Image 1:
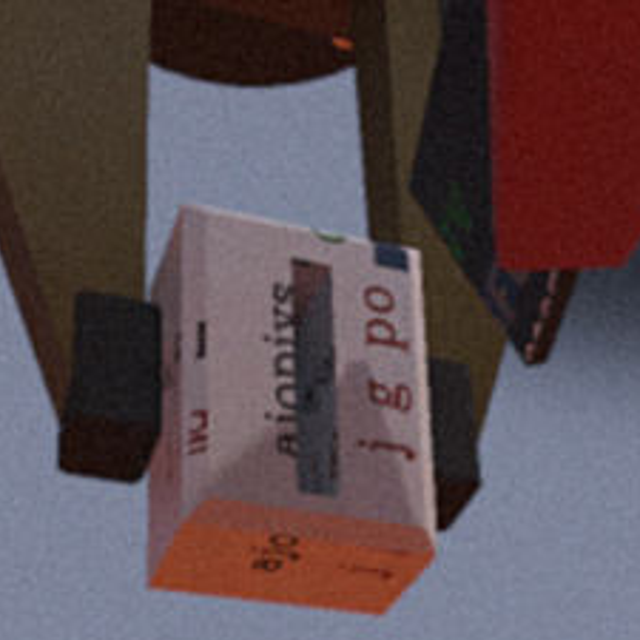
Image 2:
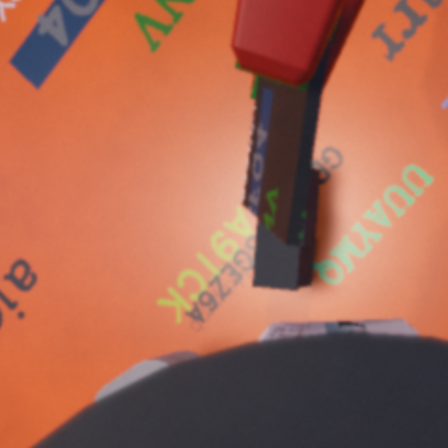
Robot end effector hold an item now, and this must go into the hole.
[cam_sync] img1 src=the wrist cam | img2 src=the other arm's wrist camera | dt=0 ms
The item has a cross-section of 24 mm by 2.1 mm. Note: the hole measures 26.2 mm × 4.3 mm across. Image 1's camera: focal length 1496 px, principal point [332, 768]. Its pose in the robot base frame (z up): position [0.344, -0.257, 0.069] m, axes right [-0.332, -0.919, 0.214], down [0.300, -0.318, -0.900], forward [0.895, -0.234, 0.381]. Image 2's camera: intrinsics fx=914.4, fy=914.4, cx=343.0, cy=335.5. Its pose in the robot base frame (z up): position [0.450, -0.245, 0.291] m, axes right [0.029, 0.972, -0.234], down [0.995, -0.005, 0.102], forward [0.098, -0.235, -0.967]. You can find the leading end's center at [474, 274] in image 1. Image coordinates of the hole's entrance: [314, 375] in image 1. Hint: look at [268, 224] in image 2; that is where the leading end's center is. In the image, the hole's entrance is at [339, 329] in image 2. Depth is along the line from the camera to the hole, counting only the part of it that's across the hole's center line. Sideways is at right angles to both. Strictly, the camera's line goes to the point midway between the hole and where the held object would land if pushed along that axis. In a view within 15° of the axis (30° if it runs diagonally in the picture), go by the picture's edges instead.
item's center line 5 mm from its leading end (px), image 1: [487, 229]
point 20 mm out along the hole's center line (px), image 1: [390, 247]
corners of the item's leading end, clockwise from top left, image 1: [407, 190], [426, 186], [546, 364], [526, 369]
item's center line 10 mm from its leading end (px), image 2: [278, 155]
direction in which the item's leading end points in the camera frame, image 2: [-0.16, 0.94, 0.31]
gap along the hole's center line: 16 mm
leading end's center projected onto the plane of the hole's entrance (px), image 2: [273, 333]
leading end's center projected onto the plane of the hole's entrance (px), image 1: [408, 369]
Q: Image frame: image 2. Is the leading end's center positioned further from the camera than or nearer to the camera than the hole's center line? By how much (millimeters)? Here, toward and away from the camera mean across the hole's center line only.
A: nearer, 2 mm
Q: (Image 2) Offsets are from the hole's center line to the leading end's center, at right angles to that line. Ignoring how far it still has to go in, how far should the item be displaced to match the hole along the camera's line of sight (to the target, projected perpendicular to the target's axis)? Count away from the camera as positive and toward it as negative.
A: +2 mm
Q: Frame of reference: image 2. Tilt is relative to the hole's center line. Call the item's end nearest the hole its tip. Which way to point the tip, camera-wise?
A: Toward the camera.
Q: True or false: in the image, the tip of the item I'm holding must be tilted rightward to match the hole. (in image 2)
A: True
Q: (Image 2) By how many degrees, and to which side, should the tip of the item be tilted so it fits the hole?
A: 10.1° to the right
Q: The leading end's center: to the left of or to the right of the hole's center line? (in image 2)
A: left
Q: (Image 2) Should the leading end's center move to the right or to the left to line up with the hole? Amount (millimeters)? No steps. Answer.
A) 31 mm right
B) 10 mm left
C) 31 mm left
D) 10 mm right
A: D
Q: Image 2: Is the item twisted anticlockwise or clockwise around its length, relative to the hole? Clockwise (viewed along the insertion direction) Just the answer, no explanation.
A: anticlockwise
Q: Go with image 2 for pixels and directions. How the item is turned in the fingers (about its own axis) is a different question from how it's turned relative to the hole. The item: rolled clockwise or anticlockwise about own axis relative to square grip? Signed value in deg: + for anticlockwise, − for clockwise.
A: 20.8
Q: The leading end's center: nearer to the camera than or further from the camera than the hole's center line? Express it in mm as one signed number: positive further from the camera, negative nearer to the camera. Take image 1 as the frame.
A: 7
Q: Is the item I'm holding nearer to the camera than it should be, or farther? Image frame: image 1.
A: It's farther than it should be.
